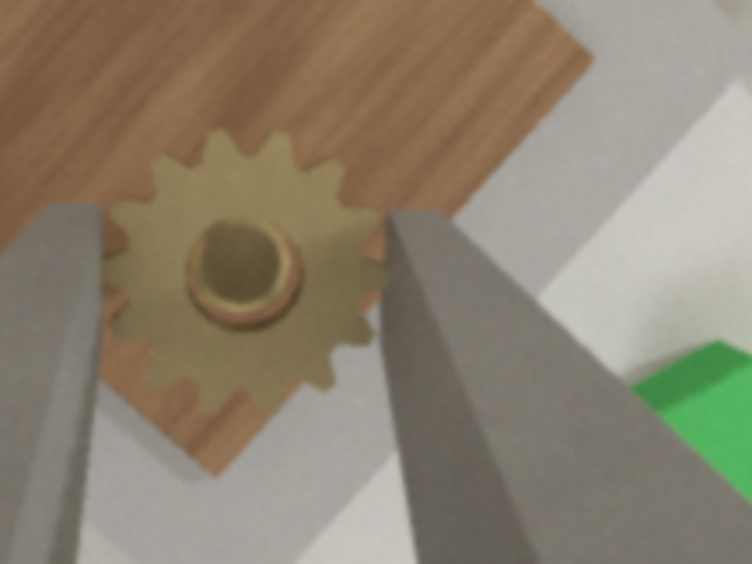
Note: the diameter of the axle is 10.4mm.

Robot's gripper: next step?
It's lined up and straight, so guide it straight on.
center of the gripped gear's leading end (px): (243, 266)
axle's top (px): (240, 264)
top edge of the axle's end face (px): (240, 224)
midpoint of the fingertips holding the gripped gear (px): (243, 268)
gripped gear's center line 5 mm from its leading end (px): (244, 272)
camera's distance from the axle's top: 16.5 cm
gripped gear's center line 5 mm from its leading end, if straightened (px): (245, 272)
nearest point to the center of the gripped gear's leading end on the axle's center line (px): (241, 266)
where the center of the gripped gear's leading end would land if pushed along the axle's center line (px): (242, 264)
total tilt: 1.9°
